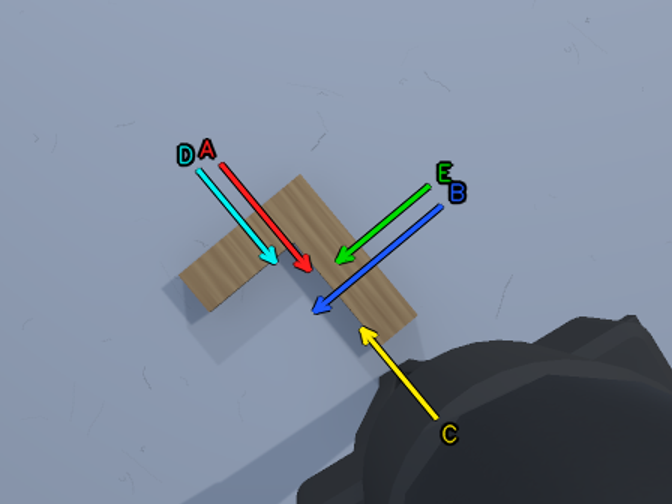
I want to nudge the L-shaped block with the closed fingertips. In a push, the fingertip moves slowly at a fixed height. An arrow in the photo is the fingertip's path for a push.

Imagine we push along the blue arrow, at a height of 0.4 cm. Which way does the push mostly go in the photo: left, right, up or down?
left

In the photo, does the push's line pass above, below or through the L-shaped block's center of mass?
Below it

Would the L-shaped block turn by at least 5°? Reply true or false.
true
